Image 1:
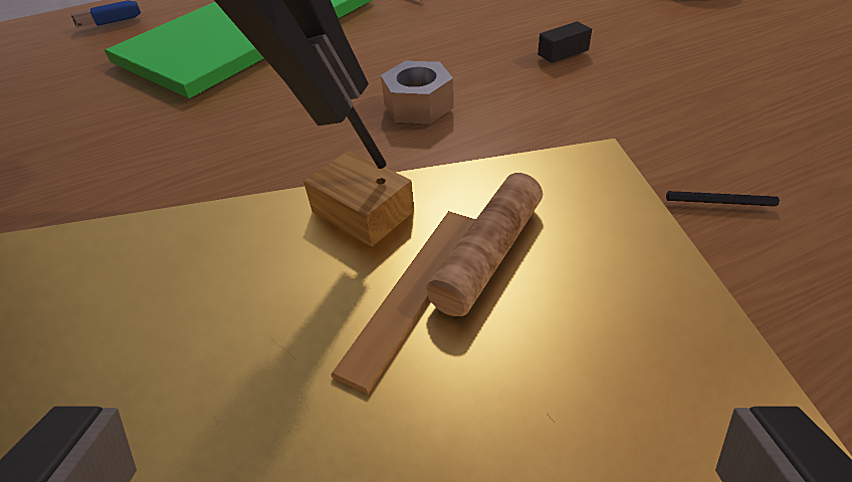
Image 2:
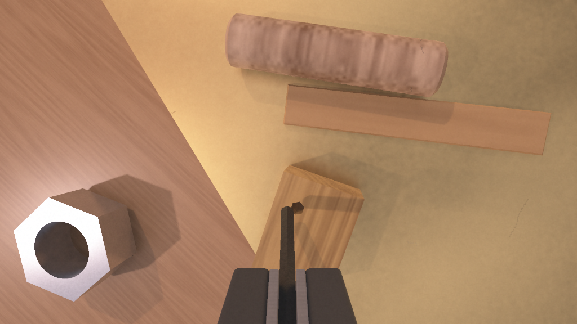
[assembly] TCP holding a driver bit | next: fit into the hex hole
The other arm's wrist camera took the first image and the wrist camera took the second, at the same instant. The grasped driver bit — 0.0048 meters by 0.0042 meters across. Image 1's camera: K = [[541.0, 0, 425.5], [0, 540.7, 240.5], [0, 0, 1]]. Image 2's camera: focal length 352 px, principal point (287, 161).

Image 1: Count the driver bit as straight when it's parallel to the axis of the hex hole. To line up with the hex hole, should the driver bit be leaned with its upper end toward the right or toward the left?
Its upper end should be leaned toward the right.
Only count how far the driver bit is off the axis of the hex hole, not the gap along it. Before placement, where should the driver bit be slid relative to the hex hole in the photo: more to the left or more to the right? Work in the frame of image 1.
It should be slid more to the left.
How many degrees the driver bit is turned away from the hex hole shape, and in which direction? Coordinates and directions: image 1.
17° counterclockwise
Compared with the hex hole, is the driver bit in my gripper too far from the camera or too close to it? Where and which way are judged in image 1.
It's too far from the camera.
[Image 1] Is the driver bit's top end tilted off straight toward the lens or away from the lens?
Away from the lens, 4 degrees.
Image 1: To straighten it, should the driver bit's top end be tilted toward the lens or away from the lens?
Toward the lens, 4 degrees.
